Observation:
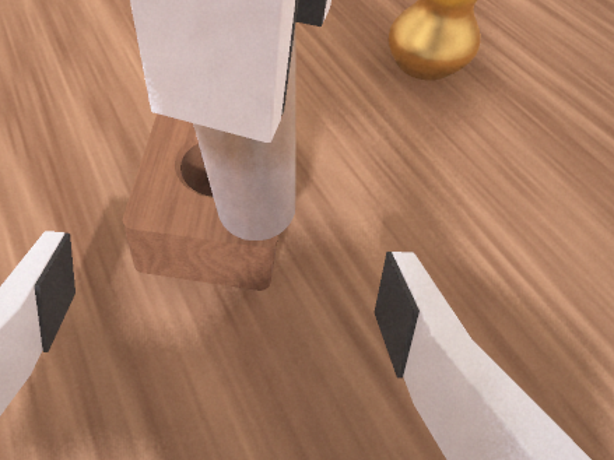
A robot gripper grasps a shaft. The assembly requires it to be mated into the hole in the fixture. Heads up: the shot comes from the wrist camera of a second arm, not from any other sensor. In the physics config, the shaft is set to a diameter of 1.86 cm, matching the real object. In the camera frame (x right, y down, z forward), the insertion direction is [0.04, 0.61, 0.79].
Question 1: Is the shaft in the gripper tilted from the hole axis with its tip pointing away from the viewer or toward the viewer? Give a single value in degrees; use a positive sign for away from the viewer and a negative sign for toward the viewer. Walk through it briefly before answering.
If it were straight, the shaft would be seen about 36° from end-on
It's seen about 28° from end-on
Its top leans 36 - 28 = 8° toward the viewer, so its tip points away from the viewer
Answer: 8
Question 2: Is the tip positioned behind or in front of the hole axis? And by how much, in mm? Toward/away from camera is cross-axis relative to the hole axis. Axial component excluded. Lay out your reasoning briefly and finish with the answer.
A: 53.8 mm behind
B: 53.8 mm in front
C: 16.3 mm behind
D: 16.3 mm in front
Tip at (256, 205), hole at (218, 163)
Gap along the axis ≈ 4.2 mm
Pushed straight in, it lands at (255, 215)
Its miss has a component of 50.6 px toward the viewer
Scale that way ≈ 3.11 px/mm
Offset = 50.6 / 3.11 = 16.3 mm
Answer: D
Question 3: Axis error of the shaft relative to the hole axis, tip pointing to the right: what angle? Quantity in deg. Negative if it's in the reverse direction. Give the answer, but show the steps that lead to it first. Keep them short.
Tip at (256, 205)
20 mm back along its center line: (249, 159)
If it were straight, that would be at (261, 148)
The difference has a component of 11.2 px to the left
At about 4.87 px/mm, that's 11.2 / 4.87 = 2.3 mm
Its top leans asin(2.3 / 20) = 7° that way, so its tip points to the right
Answer: 7
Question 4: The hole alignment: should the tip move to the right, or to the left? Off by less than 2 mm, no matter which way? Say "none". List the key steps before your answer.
Tip at (256, 205), hole at (218, 163)
Gap along the axis ≈ 4.2 mm
Pushed straight in, it lands at (255, 215)
Its miss has a component of 38.4 px to the right
Scale that way ≈ 3.95 px/mm
Offset = 38.4 / 3.95 = 9.7 mm
Answer: left
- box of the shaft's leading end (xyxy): [217, 171, 295, 240]
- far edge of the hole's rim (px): (220, 135)
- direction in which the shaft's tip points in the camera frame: [0.16, 0.49, 0.86]
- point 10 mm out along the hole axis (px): (218, 136)
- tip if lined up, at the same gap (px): (218, 152)
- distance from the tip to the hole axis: 19.0 mm
